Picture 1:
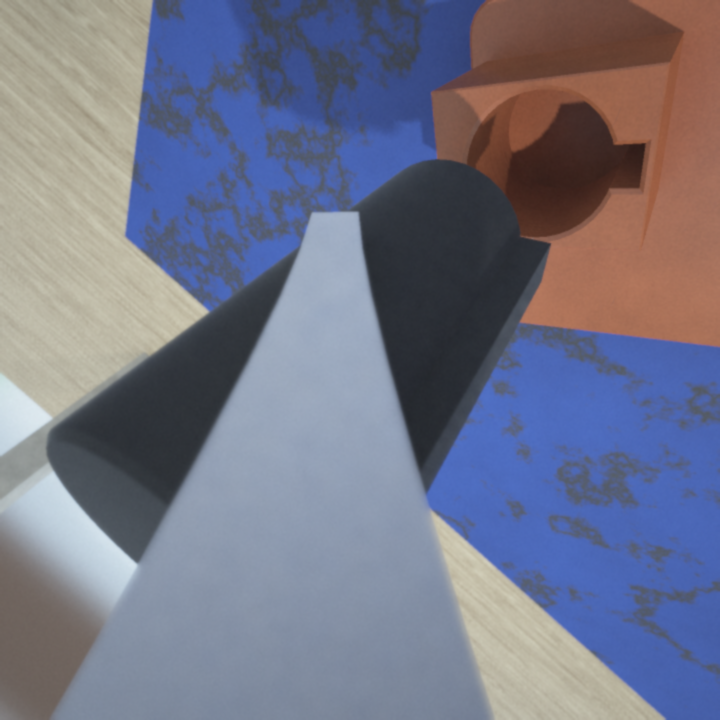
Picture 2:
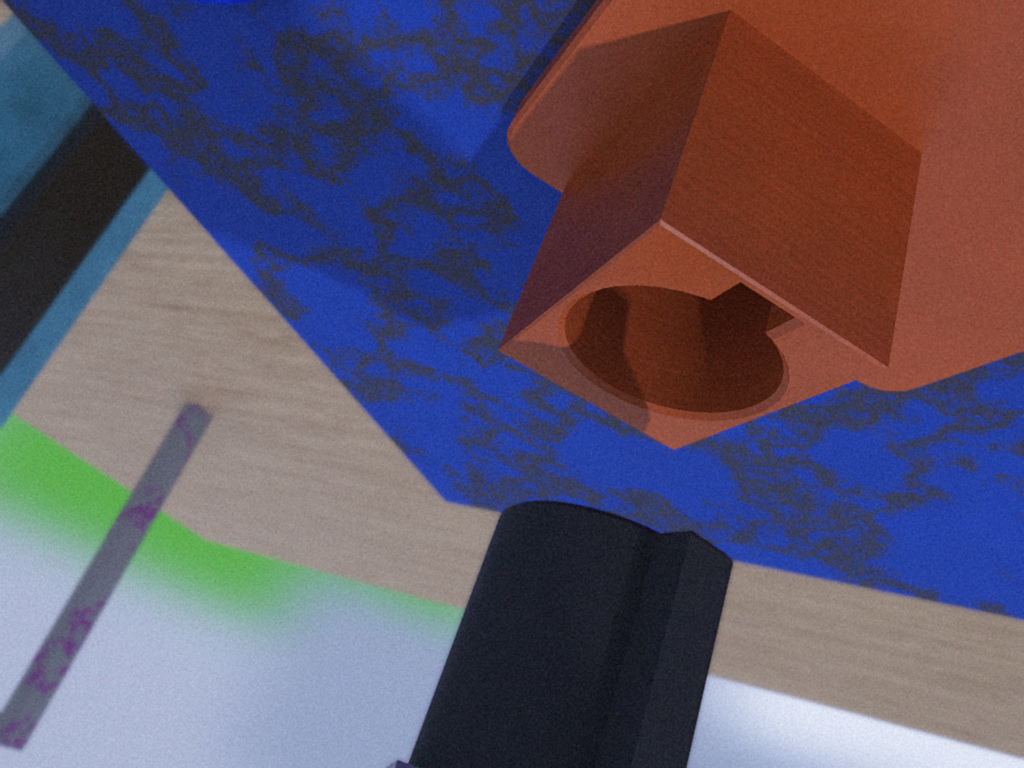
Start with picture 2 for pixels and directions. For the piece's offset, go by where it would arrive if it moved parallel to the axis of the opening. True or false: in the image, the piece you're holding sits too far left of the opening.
True

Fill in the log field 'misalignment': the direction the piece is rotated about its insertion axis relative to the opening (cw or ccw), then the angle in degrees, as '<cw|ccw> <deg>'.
cw 11

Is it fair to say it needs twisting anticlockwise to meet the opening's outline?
Yes

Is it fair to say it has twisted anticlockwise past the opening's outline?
No

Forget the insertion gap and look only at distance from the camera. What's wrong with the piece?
Too far from the camera.

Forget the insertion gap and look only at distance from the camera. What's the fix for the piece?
Move it toward the camera.

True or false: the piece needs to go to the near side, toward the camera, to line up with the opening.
True
